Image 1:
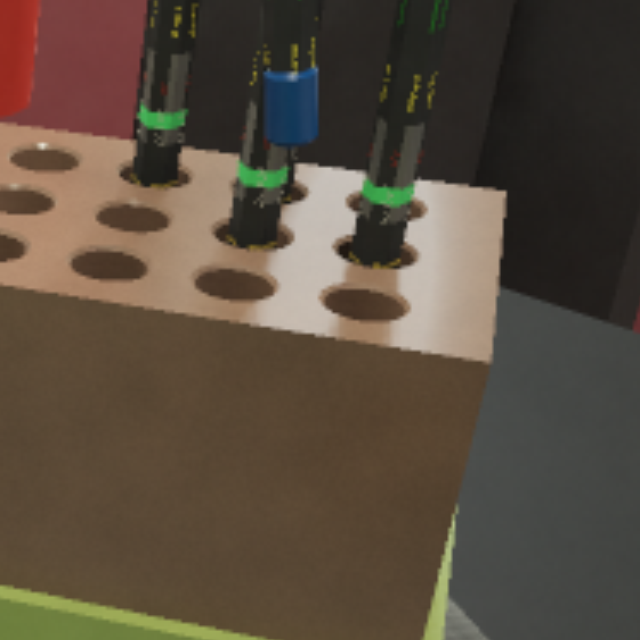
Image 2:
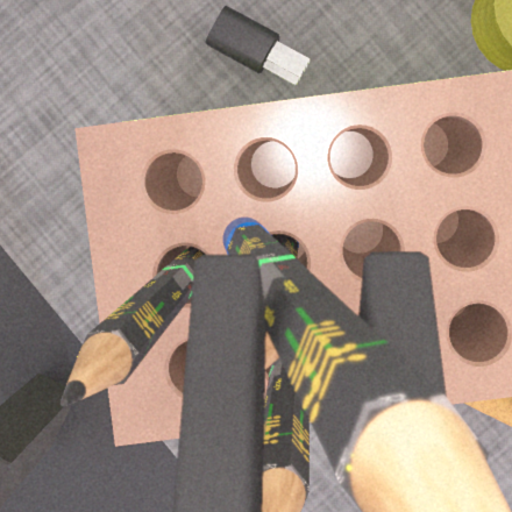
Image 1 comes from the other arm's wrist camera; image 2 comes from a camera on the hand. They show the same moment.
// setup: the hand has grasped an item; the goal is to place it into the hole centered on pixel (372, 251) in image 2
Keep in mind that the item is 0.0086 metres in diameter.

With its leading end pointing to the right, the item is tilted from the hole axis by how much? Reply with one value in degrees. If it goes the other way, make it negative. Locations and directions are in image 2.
-10
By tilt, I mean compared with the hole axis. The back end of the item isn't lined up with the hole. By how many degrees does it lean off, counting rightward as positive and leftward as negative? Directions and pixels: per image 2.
+10°
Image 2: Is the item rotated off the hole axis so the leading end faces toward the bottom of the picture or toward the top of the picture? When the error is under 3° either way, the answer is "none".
none
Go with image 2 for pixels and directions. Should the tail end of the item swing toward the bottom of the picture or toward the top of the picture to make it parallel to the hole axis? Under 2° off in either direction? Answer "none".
none
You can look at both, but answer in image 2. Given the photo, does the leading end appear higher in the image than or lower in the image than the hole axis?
Higher
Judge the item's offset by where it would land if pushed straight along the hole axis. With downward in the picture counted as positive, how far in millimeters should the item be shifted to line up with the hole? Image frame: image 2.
+6 mm
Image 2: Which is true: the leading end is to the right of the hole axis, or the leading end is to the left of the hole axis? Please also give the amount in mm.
Left, 27 mm
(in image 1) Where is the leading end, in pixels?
x=292, y=140
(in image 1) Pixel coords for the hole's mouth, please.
x=133, y=215
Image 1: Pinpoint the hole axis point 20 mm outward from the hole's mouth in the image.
x=145, y=110
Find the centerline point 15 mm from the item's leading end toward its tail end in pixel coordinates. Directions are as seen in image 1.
x=290, y=52
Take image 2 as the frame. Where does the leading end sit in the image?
x=244, y=238
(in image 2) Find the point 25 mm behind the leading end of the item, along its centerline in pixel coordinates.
x=257, y=255
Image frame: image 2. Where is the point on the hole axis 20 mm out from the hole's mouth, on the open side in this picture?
x=380, y=265
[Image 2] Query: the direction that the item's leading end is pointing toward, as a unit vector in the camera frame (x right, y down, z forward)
[-0.15, 0.02, 0.99]
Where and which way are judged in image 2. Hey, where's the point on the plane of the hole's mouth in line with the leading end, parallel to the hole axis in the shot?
x=252, y=226
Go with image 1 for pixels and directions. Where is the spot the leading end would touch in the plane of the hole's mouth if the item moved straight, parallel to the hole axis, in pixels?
x=273, y=257
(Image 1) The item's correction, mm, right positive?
-25 mm
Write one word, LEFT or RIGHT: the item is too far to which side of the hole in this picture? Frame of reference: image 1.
RIGHT
